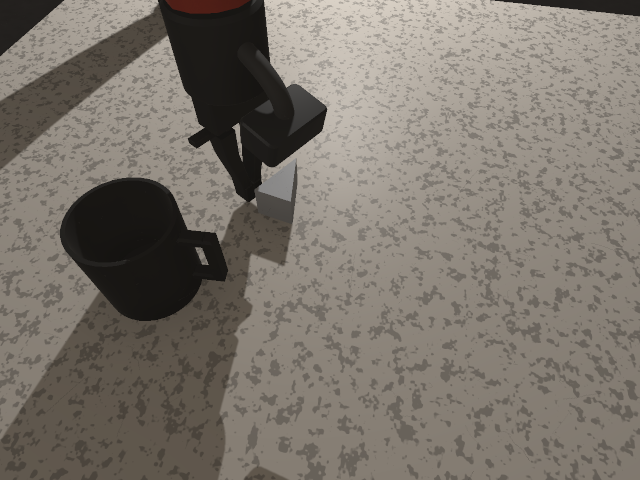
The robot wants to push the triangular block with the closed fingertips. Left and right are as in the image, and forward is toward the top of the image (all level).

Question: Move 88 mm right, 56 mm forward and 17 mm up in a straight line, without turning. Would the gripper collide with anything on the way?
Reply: Yes
